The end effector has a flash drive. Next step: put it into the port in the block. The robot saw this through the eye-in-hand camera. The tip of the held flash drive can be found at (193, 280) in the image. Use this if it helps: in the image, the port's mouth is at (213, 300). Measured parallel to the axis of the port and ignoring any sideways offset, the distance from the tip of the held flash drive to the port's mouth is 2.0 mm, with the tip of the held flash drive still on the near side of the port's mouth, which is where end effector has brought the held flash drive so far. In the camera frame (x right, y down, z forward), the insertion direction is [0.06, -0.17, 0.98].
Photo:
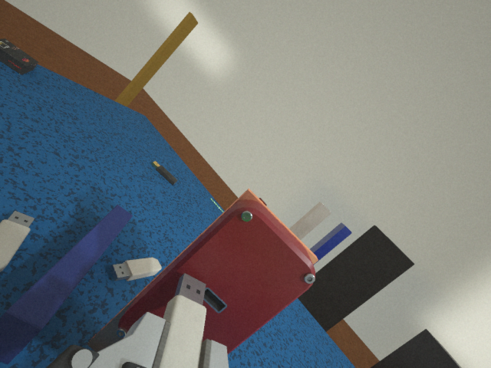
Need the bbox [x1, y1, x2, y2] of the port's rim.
[200, 288, 225, 311]
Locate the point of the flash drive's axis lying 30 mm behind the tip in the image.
(176, 354)
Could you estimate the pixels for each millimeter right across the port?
2.1
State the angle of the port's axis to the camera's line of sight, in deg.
38°
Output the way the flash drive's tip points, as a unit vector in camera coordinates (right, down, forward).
[0.00, -0.49, 0.87]
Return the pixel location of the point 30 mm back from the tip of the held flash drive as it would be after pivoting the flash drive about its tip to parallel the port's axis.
(168, 333)
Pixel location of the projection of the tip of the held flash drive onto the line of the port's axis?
(212, 303)
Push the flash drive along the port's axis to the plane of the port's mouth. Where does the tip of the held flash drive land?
(194, 278)
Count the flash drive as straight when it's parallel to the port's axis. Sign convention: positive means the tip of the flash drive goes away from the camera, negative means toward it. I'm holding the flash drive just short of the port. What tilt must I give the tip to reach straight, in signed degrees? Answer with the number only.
18
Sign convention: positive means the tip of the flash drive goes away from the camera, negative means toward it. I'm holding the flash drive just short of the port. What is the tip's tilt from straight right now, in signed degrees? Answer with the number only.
-18
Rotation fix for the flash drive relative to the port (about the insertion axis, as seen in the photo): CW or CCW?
CW
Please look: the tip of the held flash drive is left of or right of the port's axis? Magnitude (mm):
left, 12.1 mm
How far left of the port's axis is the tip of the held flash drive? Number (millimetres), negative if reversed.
12.1
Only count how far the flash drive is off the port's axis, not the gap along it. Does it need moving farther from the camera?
Yes.
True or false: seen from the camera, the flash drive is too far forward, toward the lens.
True
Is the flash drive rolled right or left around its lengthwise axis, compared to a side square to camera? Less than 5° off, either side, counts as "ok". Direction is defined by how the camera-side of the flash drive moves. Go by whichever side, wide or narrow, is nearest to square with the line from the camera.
right
